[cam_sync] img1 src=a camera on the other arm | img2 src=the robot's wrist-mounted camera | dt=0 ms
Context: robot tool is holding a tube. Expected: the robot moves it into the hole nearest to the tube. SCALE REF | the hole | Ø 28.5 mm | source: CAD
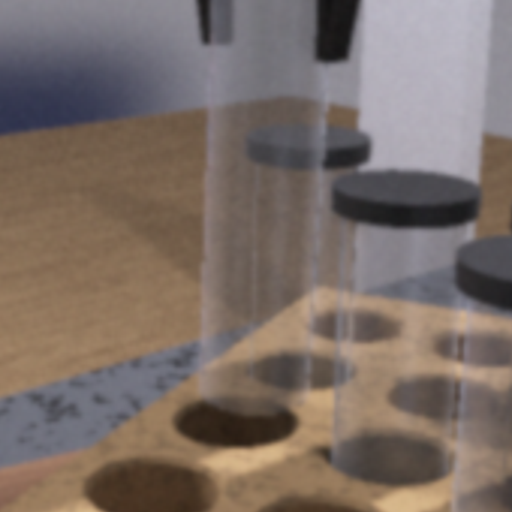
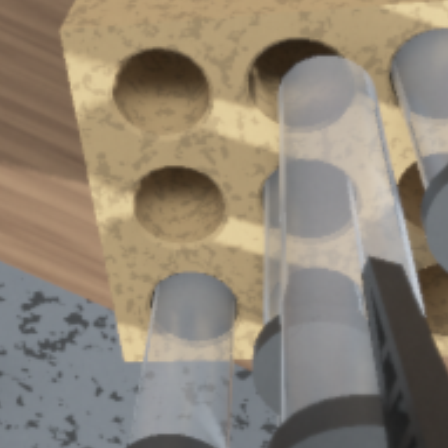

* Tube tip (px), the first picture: (253, 395)
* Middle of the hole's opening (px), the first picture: (235, 421)
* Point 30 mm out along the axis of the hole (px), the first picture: (238, 304)
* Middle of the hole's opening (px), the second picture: (298, 86)
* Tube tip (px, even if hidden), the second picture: (326, 96)
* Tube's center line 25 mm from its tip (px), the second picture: (332, 149)
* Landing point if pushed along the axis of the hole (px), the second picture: (325, 88)
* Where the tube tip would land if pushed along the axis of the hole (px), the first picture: (253, 411)

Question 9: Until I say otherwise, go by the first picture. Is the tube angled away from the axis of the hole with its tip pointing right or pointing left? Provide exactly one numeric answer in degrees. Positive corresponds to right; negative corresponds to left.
-1

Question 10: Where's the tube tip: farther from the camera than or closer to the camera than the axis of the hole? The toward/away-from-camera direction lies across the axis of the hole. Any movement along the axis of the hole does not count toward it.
Farther

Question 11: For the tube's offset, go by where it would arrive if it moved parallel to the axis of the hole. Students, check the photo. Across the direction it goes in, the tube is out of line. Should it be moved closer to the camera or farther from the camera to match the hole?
Closer

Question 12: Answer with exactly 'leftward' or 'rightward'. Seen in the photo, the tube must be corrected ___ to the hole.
leftward

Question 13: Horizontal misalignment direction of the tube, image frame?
right

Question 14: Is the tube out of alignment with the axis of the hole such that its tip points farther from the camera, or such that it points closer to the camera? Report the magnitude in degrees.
1° farther

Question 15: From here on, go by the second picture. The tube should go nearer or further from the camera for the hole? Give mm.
Nearer, 1.4 mm.
